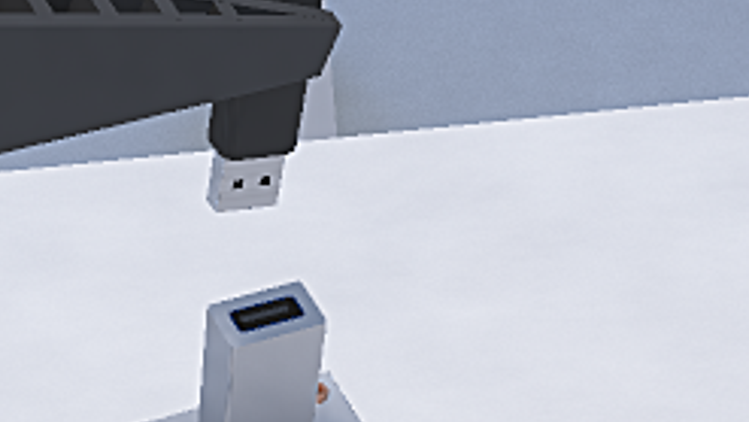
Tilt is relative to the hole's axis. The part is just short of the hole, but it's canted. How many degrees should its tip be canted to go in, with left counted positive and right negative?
-4°
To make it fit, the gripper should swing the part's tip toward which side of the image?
Right
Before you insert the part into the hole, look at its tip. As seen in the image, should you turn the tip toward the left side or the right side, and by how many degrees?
The right side, 4 degrees
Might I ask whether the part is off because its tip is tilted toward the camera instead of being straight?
Yes
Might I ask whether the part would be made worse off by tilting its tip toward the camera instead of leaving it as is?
Yes
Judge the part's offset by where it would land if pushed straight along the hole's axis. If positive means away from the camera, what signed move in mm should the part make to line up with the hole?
+1 mm
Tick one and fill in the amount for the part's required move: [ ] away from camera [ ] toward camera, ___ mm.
Away from camera, 1 mm
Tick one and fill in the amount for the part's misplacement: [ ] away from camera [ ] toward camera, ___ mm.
Toward camera, 1 mm
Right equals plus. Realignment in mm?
6 mm
